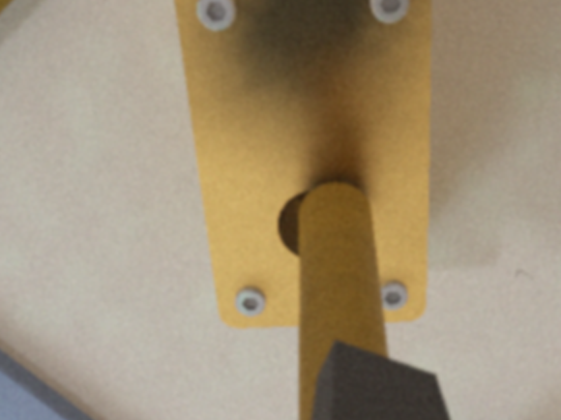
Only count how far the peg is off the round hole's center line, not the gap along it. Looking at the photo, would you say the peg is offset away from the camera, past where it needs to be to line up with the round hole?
No

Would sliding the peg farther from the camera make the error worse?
No

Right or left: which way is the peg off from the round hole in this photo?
It's off to the right.

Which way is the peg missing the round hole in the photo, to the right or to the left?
It's missing it to the right.
